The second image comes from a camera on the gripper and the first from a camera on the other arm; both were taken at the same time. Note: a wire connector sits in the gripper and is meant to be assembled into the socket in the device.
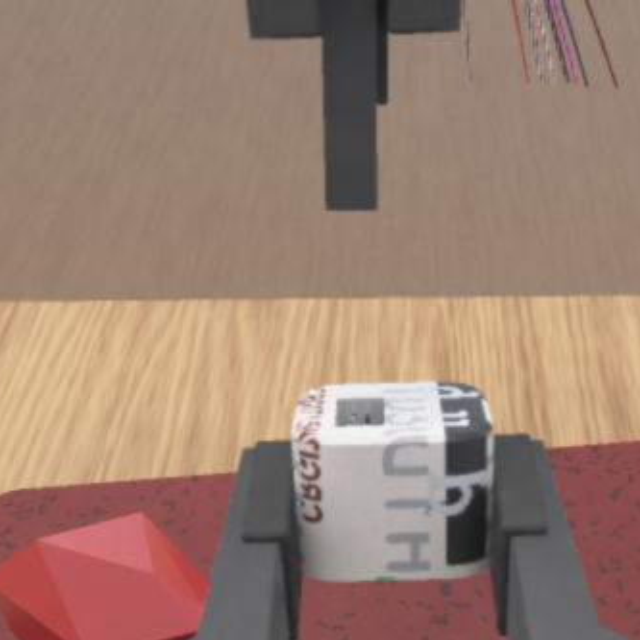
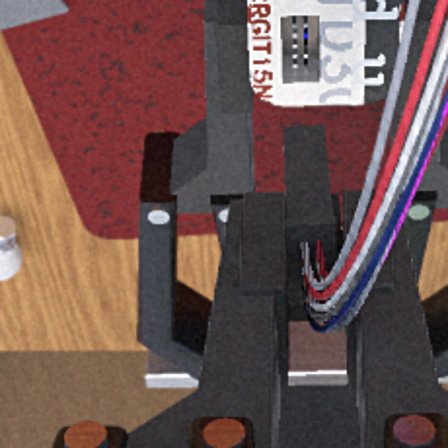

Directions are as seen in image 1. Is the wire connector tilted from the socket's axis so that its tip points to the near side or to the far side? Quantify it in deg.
far side, 1°
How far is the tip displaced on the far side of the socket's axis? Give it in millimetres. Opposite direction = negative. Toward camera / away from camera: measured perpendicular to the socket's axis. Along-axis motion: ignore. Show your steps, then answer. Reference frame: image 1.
Image 1: tip at (352, 203), socket at (359, 411)
Image 2: tip at (304, 158), socket at (300, 50)
Let g be the gap along the axis, d the offset away from image 1's camera, and s the offset to the right in image 1
s ≈ 0.0 mm
In image 1 it looks 27.1 mm out along the axis: 0.95 g + 0.3 d = 27.1
In image 2 it looks 17.4 mm out along the axis: 0.46 g - 0.89 d - 0.01 s = 17.4
Solving: g = 29.8 mm, d = -4.1 mm
Answer: -4.1
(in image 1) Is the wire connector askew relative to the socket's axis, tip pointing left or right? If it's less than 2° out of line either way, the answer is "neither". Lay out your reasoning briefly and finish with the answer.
Tip at (352, 203)
20 mm back along its center line: (349, 40)
If it were straight, that would be at (346, 40)
The difference has a component of 3.7 px right
At about 8.07 px/mm, that's 3.7 / 8.07 = 0.5 mm
Its back end leans asin(0.5 / 20) = 1° that way, so its tip points left
Answer: neither
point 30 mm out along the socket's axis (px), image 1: (351, 197)
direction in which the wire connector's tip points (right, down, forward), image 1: [0.00, 0.93, 0.36]
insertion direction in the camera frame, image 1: [0.02, 0.94, 0.34]
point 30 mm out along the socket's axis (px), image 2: (303, 137)
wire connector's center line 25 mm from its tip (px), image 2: (311, 254)
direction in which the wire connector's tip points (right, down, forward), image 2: [-0.04, -0.59, 0.81]
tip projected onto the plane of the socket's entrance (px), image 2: (301, 70)
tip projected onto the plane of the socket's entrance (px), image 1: (360, 420)
